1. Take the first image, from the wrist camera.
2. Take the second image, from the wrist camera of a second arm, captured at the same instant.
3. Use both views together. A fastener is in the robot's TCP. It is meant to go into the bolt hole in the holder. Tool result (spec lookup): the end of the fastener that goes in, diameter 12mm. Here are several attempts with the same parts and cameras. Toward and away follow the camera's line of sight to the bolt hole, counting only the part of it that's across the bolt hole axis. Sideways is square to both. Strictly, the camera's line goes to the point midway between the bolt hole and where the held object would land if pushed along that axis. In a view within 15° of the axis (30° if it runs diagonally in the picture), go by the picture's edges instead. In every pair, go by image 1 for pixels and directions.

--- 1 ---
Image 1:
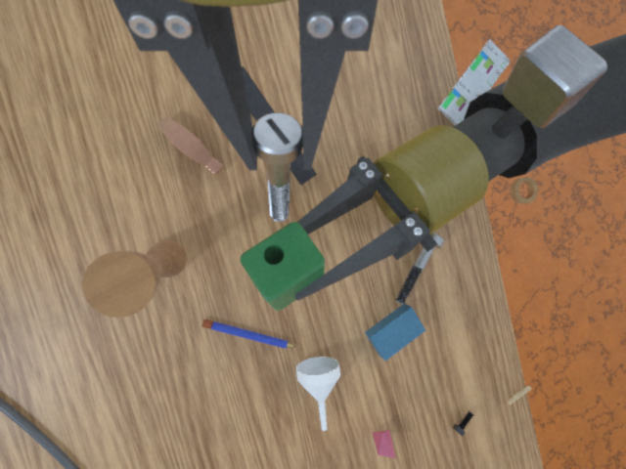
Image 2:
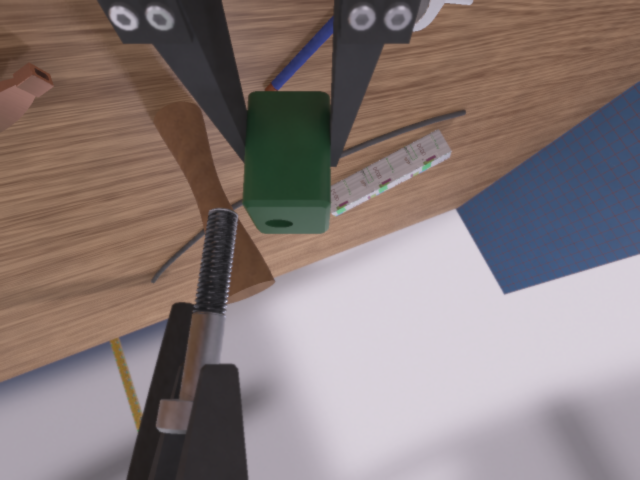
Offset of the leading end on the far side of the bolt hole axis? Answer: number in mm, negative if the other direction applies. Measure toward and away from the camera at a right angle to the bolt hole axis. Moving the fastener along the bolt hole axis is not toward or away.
24

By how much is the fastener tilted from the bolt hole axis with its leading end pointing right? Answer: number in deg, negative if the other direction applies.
-7

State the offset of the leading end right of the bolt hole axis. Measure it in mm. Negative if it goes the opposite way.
12

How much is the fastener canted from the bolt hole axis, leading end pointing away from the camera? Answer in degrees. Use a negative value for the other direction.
-4
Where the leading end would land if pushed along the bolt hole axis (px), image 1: (279, 214)

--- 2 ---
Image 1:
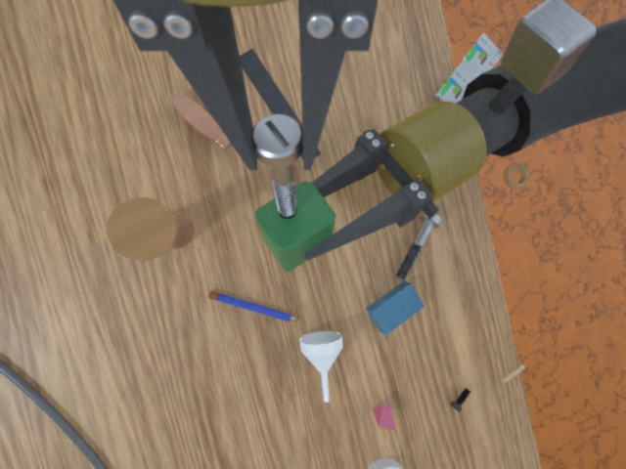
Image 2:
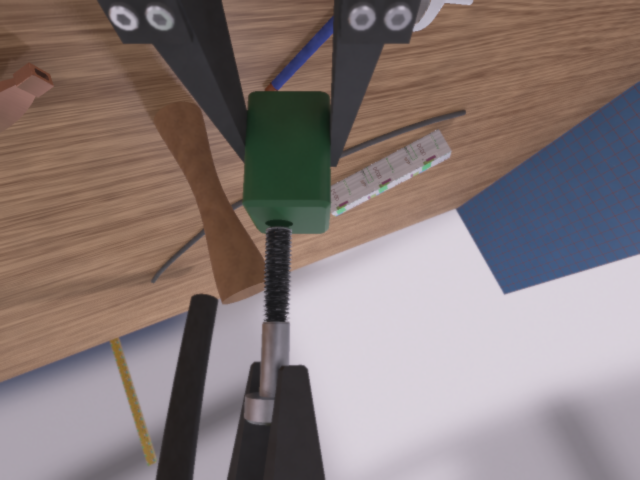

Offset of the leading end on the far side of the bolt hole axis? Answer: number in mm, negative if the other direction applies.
0

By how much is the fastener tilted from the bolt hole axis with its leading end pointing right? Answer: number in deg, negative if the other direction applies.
0

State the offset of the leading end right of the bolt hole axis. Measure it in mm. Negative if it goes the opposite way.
0

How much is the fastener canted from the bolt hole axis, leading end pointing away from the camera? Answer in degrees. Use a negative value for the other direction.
0
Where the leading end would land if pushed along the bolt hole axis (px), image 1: (287, 210)
